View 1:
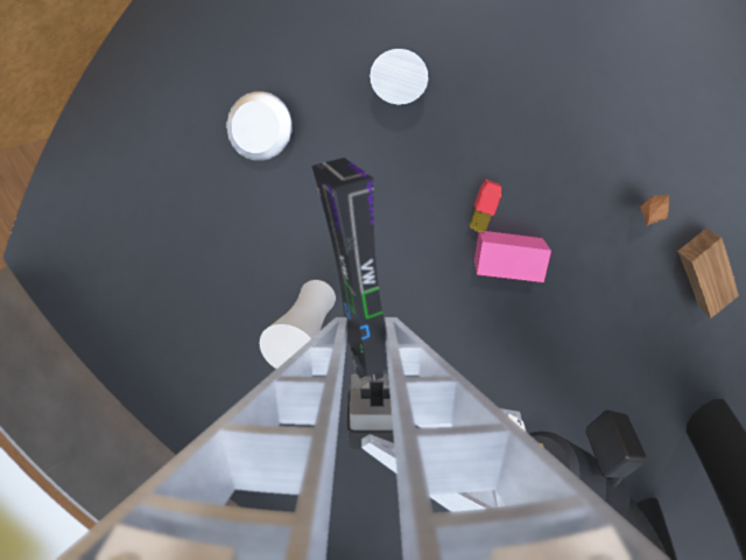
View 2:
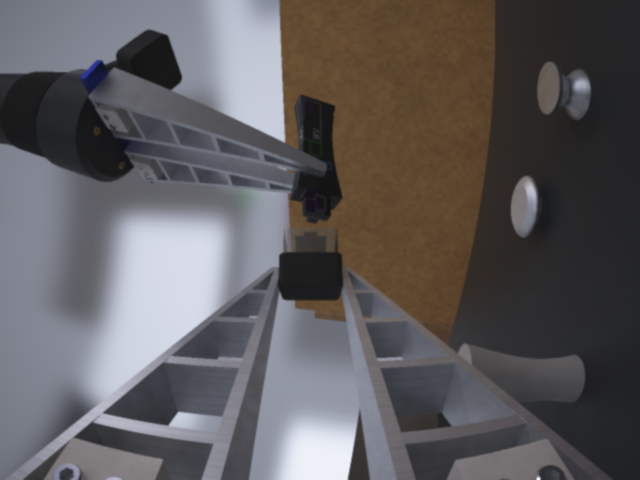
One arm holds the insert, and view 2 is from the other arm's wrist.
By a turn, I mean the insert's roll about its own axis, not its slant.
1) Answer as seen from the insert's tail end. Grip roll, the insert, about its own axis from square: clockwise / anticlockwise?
Anticlockwise
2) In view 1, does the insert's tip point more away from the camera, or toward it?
Away
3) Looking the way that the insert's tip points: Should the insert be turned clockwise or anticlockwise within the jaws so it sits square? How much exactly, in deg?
Clockwise, 23 degrees
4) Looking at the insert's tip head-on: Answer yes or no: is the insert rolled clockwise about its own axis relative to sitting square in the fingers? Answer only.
Yes
